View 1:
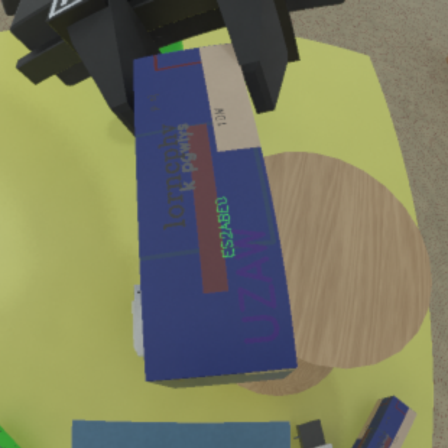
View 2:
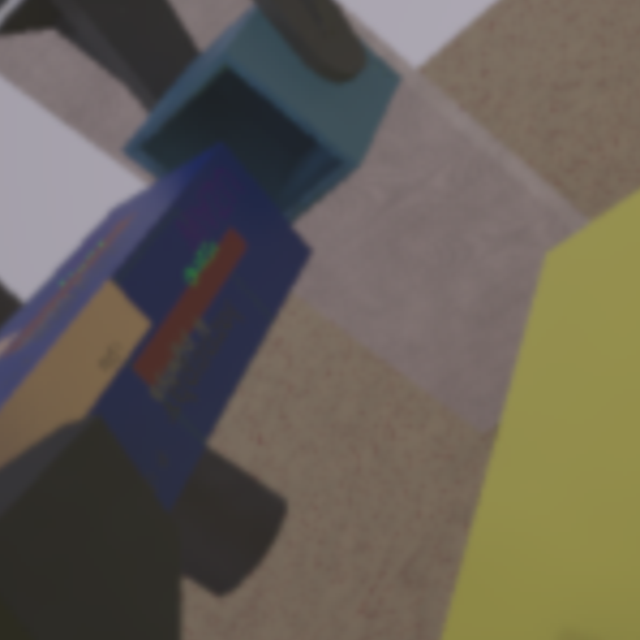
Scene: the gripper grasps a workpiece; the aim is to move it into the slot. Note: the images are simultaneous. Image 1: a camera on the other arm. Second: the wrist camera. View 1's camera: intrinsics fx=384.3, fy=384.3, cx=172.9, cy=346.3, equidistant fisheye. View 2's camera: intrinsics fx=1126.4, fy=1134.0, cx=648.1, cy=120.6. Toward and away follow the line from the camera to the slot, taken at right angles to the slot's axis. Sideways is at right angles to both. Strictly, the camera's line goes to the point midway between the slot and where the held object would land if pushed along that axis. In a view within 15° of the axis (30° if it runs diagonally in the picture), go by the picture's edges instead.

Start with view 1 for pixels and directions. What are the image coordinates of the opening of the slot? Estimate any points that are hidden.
(181, 425)
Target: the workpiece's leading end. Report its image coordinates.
(225, 380)
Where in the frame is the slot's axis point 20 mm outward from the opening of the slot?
(181, 308)
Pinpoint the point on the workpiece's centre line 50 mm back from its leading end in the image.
(200, 147)
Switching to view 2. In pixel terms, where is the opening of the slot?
(240, 158)
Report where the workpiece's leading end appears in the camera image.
(214, 229)
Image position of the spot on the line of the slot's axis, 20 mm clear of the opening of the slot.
(194, 231)
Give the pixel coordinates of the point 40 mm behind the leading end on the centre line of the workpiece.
(100, 385)
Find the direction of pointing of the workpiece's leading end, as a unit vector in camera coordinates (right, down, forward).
[0.02, -0.42, 0.91]
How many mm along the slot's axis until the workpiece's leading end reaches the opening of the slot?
8.1 mm
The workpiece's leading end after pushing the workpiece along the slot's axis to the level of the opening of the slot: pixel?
(231, 200)
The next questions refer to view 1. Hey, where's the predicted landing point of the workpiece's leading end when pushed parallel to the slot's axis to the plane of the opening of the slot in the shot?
(225, 426)
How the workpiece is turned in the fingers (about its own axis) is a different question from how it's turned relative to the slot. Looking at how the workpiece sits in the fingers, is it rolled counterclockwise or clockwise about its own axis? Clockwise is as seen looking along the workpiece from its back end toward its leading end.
Counterclockwise
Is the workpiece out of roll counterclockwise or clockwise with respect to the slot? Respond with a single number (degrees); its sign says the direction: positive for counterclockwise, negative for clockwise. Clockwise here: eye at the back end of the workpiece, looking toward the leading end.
-10
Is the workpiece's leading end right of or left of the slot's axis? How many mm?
Right, 7.5 mm
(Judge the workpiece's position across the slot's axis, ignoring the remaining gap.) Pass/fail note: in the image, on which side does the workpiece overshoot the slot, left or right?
Right
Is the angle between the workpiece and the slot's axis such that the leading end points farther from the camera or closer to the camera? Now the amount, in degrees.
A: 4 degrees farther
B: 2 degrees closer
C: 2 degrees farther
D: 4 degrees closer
A
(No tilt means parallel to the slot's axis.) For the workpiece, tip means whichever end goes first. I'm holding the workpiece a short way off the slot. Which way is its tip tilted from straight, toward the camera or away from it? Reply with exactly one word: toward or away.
away
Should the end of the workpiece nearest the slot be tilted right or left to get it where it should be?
left
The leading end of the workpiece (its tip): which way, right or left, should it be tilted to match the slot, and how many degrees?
Left, 4°
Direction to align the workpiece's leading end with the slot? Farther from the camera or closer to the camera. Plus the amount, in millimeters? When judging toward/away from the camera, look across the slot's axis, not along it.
Closer, 4.7 mm
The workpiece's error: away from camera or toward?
Away from the camera.
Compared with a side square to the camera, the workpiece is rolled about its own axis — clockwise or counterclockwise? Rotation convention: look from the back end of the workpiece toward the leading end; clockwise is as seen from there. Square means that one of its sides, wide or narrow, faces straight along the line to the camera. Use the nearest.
Clockwise
